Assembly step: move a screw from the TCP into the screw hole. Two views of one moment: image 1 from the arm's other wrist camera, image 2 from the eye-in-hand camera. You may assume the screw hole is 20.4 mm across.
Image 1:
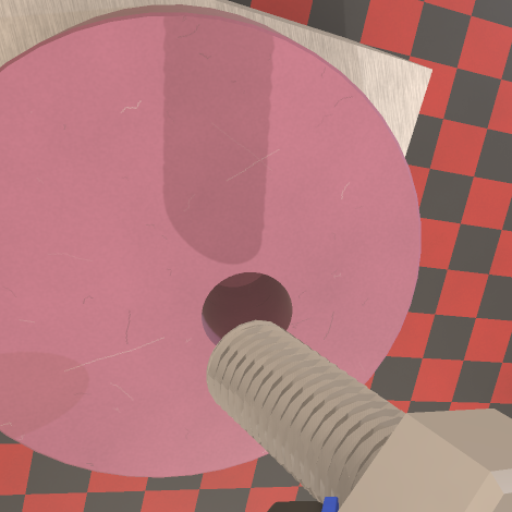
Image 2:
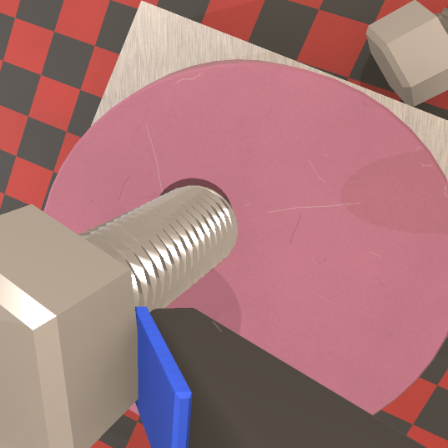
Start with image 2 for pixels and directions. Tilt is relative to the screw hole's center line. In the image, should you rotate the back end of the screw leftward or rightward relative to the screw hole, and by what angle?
Rightward, 21°
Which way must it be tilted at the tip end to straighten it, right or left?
left
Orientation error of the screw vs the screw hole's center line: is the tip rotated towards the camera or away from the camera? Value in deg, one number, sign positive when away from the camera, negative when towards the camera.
-1
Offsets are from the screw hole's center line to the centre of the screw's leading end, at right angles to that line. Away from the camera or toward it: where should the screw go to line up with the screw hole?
Away from it
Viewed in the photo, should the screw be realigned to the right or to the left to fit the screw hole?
Left
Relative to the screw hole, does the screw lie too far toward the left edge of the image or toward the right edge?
It lies too far toward the right edge.
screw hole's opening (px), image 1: [247, 313]
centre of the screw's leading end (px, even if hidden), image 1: [249, 363]
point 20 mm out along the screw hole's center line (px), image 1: [256, 353]
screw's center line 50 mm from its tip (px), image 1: [390, 479]
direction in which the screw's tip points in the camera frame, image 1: [-0.63, -0.19, 0.75]
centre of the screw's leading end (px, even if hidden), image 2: [197, 225]
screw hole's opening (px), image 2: [192, 215]
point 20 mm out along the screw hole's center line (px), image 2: [190, 238]
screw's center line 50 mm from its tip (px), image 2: [80, 297]
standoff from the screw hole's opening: 18 mm
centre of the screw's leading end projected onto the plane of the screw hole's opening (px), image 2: [199, 205]
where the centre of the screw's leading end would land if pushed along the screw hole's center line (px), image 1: [242, 326]
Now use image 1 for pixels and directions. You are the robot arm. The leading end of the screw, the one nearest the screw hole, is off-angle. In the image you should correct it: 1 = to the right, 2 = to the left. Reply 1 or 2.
1
